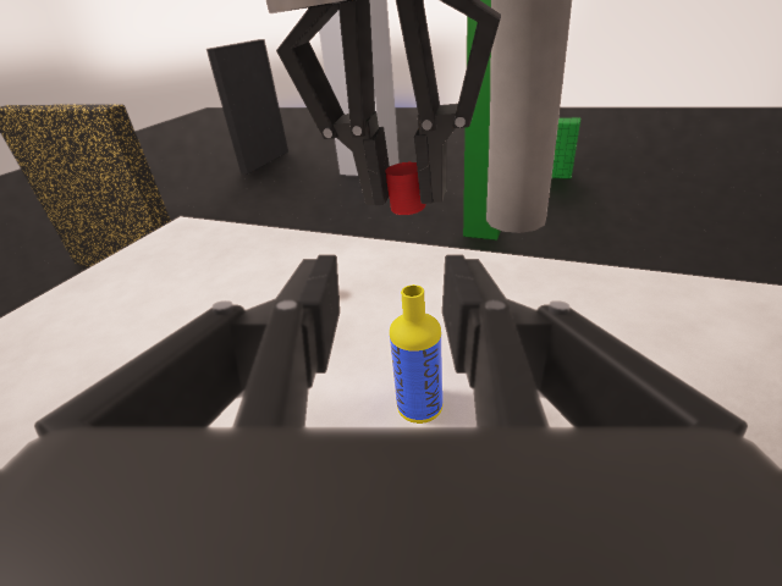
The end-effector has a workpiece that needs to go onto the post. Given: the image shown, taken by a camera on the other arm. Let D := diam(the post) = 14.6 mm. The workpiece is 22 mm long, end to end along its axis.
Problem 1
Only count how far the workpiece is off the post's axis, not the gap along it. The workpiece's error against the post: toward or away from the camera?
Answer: Away

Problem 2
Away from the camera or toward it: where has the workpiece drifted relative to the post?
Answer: Away from it

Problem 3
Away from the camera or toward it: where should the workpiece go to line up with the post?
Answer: Toward it

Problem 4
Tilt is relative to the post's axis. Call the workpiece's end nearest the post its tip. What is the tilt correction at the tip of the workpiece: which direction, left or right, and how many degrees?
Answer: Left, 3.3°

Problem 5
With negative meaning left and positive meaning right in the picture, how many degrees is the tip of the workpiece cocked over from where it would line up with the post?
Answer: 3.3°
